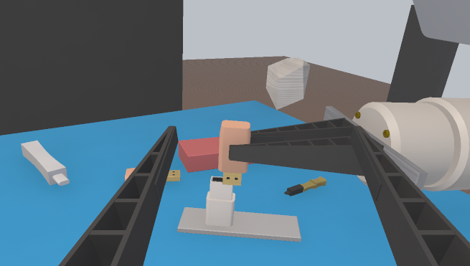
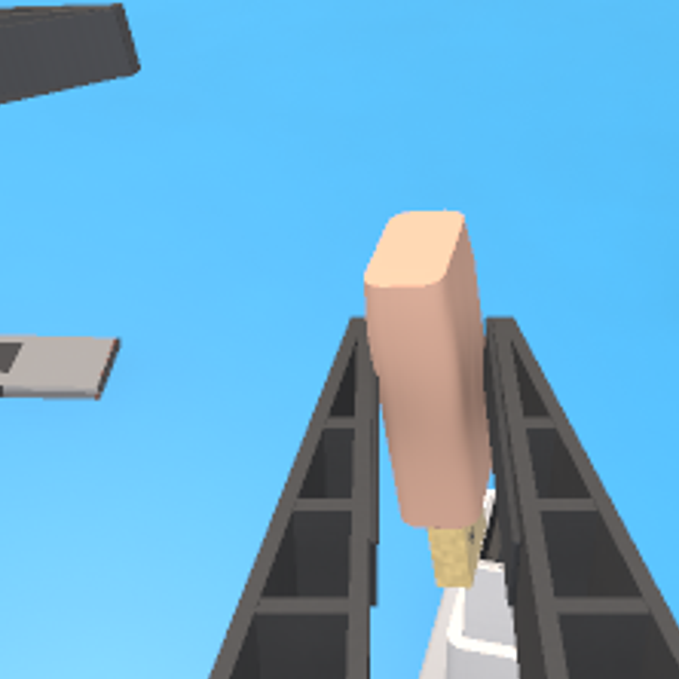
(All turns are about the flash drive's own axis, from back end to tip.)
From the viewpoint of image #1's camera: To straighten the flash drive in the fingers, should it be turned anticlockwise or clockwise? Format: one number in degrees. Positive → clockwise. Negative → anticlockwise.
-13
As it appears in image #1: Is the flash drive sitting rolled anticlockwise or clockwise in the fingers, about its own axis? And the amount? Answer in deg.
13 deg clockwise
